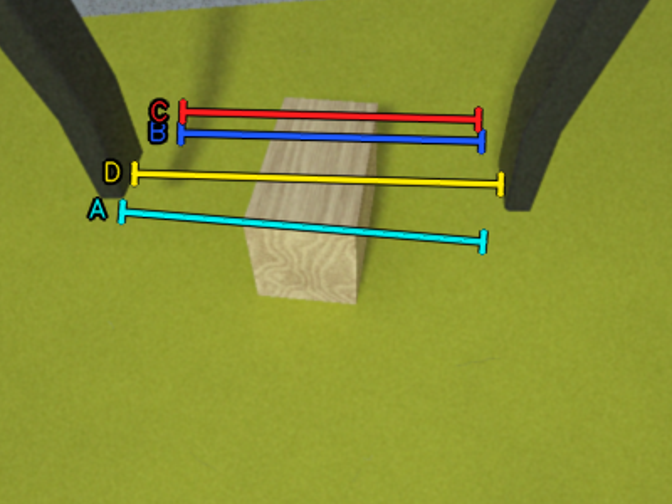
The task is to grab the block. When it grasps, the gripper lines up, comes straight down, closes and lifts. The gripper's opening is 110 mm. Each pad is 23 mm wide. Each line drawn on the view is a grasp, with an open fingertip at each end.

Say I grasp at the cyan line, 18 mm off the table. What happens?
It's held firmly, and lifts cleanly.
